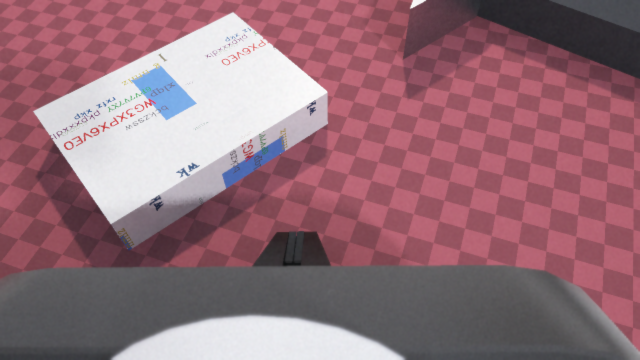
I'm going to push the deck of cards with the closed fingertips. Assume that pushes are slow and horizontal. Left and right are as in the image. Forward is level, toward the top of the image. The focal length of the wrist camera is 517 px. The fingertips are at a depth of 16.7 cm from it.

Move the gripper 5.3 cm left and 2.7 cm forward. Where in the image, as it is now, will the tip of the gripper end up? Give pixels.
(150, 171)

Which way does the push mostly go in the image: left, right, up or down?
left

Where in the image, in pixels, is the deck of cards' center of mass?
(187, 117)

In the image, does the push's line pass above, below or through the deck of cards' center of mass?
Below it

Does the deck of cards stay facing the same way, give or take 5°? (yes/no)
no
